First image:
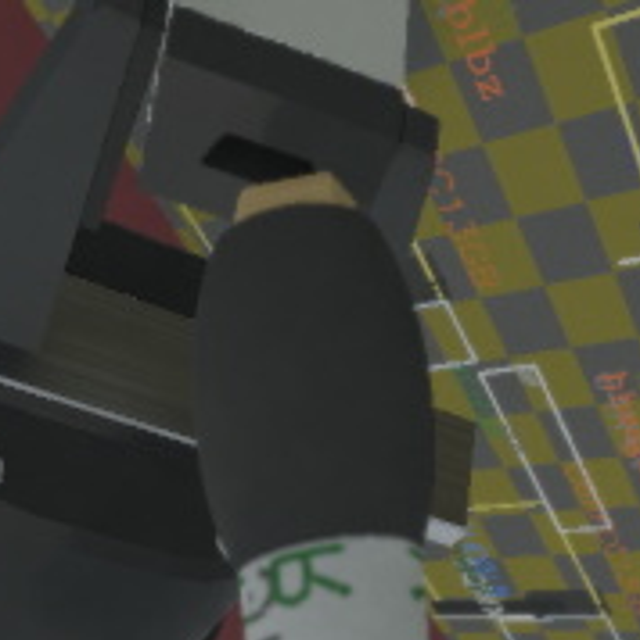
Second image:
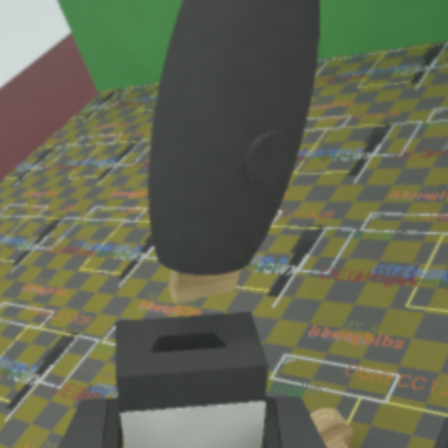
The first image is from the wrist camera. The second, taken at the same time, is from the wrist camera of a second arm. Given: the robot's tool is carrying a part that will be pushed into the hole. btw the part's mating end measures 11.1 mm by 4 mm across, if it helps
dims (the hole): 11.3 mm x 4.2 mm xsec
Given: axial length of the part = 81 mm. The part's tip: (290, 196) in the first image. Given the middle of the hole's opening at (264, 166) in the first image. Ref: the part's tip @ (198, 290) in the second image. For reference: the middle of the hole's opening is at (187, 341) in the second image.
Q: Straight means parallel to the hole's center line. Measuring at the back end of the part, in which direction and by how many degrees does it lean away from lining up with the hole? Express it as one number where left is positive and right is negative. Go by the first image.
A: -10°

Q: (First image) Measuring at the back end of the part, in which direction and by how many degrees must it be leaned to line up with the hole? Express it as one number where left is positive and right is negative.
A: +10°

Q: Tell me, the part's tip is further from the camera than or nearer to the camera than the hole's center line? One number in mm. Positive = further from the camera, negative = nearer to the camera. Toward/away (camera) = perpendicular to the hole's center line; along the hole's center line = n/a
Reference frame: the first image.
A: -2.9

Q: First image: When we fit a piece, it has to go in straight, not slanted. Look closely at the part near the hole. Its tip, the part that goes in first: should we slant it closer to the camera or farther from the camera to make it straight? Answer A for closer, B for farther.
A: B

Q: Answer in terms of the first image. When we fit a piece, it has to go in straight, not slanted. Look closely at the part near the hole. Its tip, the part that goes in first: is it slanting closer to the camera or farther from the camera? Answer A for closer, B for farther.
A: A

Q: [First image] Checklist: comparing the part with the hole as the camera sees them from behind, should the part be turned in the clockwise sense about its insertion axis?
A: Yes

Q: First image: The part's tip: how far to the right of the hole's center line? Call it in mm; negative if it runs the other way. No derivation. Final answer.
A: 2.6

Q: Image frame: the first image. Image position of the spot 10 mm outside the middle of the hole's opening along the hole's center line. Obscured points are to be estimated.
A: (255, 246)

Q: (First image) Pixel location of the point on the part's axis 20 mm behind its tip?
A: (310, 388)

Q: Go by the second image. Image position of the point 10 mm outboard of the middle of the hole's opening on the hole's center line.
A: (186, 281)

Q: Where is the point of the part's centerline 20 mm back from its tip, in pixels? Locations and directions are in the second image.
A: (226, 150)

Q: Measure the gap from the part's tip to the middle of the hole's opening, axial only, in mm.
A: 6.7

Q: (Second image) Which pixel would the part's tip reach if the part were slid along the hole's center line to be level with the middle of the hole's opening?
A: (199, 328)

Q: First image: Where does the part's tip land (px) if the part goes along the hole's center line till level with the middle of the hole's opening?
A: (295, 143)
